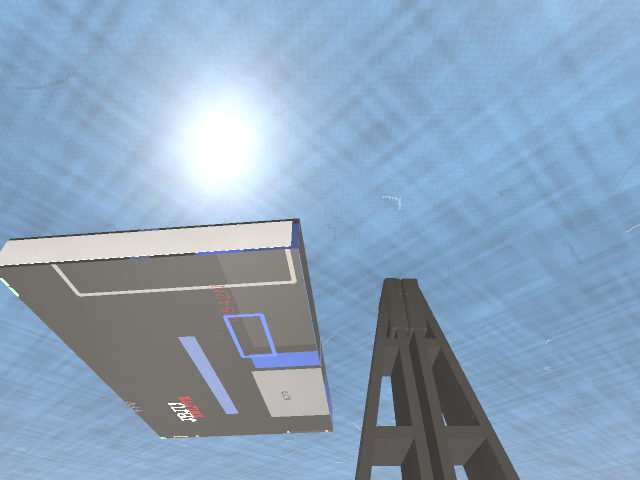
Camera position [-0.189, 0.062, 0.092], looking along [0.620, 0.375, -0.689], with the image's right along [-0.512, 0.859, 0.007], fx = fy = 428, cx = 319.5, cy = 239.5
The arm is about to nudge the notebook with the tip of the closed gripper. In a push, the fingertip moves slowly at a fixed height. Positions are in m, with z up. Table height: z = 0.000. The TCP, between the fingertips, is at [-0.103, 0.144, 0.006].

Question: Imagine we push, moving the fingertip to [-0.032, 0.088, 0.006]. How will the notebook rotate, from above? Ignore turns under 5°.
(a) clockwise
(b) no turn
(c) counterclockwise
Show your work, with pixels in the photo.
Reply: The push goes from [396, 293] to [169, 344].
In the photo, it goes mostly left.
The center of mass is at [211, 359].
The push's line passes above the center of mass.
Pushing left, above the center of mass, turns it counterclockwise.
Answer: c
